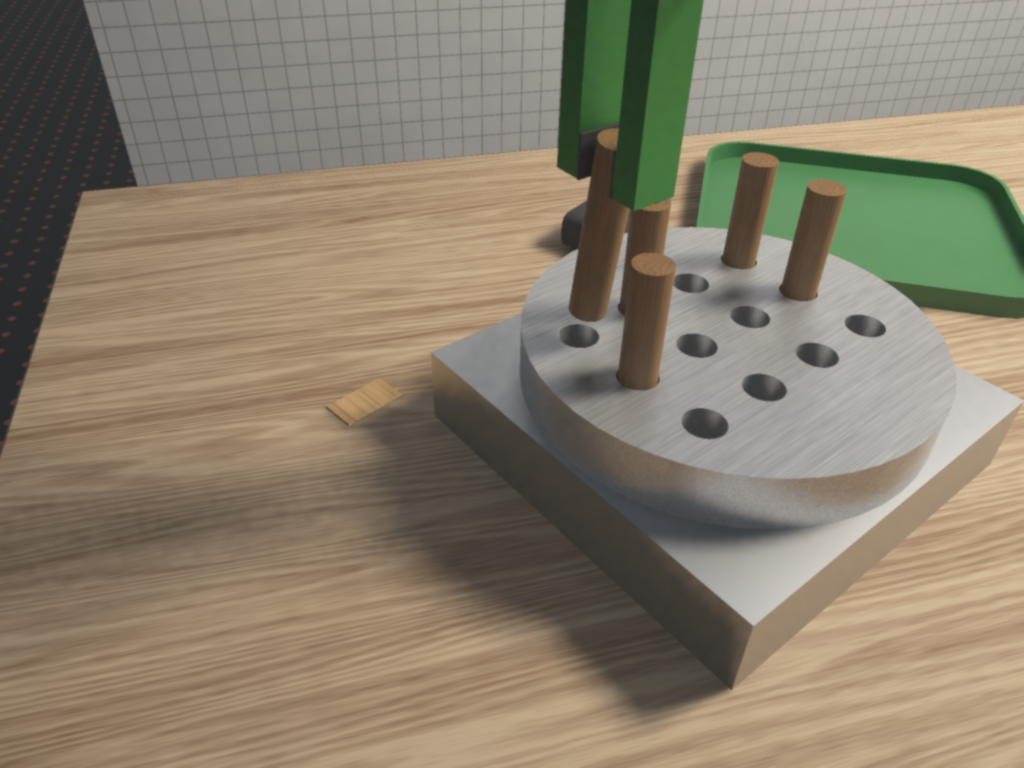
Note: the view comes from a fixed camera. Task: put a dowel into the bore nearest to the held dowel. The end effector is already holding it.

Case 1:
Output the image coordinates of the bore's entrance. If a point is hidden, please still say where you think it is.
(578, 335)

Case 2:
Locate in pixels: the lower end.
(587, 309)

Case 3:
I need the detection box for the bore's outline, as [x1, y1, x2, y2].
[558, 324, 599, 348]

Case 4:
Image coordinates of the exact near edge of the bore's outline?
(577, 348)

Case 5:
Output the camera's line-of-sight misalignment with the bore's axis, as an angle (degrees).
55

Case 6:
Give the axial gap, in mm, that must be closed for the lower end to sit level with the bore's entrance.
12 mm

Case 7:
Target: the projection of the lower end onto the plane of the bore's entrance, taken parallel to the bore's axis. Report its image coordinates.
(585, 337)

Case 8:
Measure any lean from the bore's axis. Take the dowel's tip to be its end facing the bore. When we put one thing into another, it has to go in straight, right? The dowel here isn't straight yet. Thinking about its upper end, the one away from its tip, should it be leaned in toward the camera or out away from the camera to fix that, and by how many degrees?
Out away from the camera, 6 degrees.

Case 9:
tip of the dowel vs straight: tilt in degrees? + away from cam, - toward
+6°

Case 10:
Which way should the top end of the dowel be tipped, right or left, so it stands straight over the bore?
It should be tipped left.

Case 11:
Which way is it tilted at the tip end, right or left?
left
